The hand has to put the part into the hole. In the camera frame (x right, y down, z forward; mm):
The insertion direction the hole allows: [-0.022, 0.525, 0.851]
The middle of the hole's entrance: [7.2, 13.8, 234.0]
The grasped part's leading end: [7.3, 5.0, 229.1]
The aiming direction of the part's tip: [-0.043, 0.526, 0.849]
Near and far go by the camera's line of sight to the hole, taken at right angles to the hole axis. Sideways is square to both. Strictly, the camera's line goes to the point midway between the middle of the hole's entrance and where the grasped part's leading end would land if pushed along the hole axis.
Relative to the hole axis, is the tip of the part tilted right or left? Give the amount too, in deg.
1 deg left
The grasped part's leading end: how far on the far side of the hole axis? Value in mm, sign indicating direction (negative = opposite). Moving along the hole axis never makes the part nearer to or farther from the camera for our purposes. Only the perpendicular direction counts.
4.9
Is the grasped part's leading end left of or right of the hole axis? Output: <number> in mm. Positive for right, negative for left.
-0.6
